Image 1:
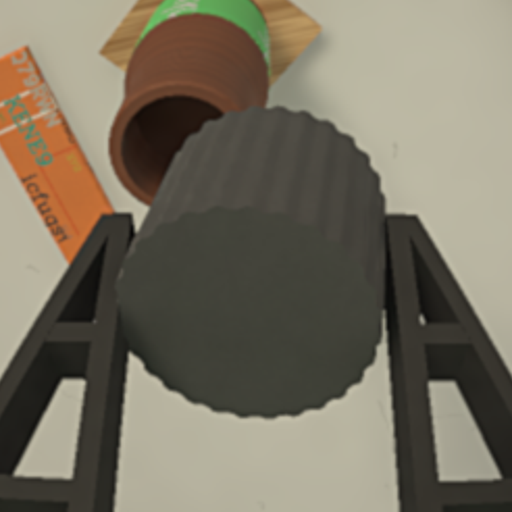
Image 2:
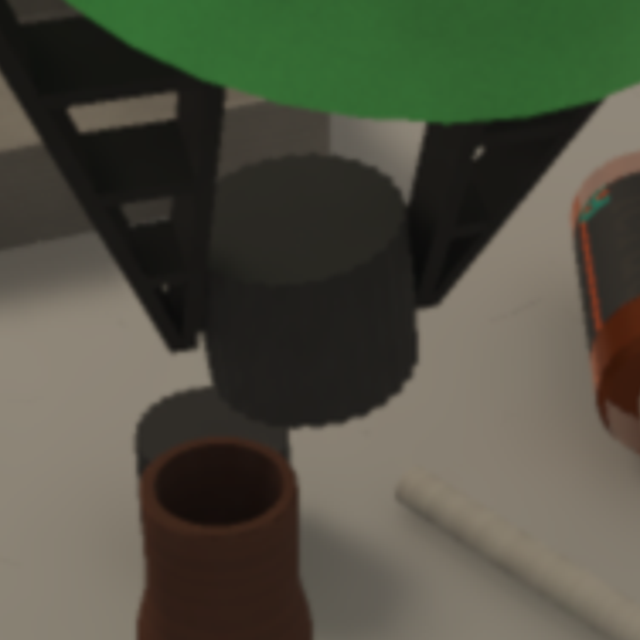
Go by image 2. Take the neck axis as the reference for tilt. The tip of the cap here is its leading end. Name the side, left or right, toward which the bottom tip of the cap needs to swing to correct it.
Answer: left
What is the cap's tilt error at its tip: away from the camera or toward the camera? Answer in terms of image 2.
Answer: The tip is off by 5° away from the camera.
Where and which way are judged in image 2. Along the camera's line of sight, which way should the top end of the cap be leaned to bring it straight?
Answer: Away from the camera
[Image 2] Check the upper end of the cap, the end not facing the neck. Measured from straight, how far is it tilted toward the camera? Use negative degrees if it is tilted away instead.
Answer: 5°
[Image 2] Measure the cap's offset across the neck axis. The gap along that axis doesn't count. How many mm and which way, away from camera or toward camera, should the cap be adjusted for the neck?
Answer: 4.5 mm toward the camera.
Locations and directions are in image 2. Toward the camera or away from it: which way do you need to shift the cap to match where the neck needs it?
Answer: Toward
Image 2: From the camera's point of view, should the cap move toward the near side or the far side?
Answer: Toward the near side.
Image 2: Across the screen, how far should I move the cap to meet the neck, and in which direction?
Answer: 14.3 mm to the left
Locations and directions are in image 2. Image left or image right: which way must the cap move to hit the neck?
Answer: Image left
